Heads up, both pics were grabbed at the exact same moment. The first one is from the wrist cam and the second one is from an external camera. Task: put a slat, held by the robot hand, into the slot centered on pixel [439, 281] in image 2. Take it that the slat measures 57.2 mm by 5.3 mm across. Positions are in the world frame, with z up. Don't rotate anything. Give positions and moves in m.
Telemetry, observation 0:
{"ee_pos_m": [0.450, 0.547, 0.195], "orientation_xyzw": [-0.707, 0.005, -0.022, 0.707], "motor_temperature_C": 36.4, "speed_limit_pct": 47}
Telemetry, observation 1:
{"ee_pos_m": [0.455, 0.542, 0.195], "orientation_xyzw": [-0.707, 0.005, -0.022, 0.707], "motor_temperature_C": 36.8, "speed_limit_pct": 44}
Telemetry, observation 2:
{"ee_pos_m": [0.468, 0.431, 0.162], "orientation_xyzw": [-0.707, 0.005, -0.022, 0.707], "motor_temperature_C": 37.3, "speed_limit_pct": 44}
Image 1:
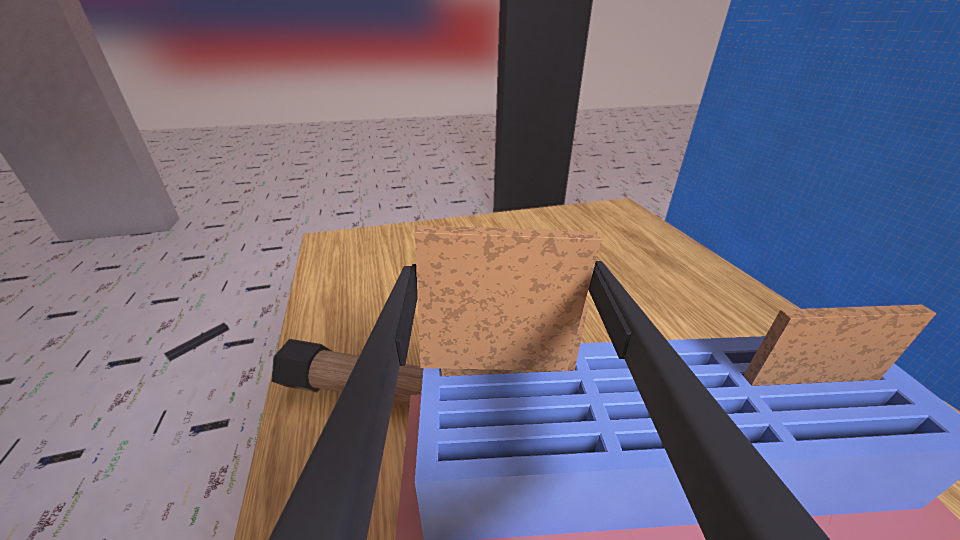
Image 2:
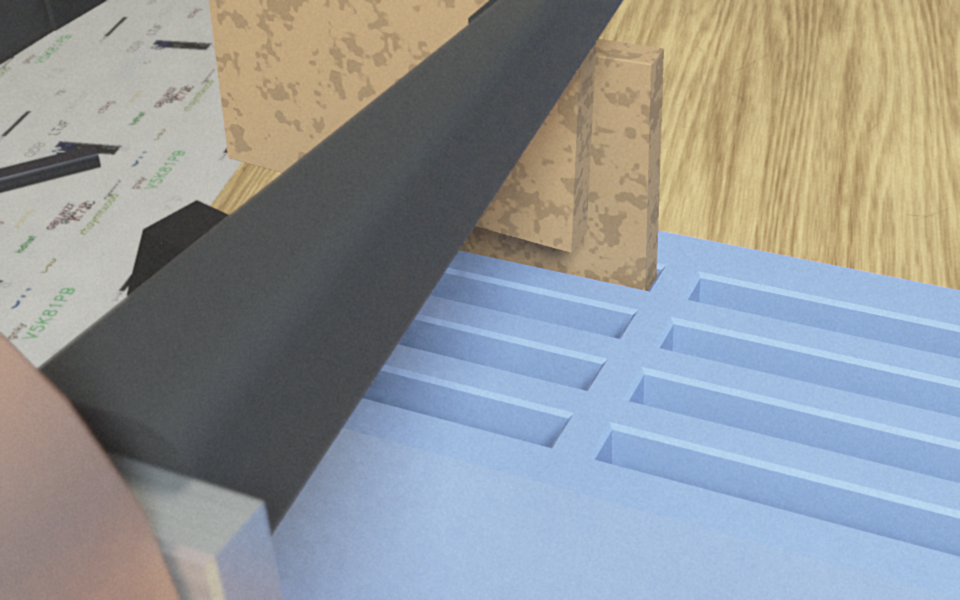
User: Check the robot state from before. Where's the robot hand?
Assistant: [0.468, 0.431, 0.162]

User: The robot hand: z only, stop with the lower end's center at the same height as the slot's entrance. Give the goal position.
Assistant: [0.468, 0.431, 0.151]

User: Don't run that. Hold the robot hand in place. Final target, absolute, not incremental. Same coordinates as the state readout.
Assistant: [0.468, 0.431, 0.162]
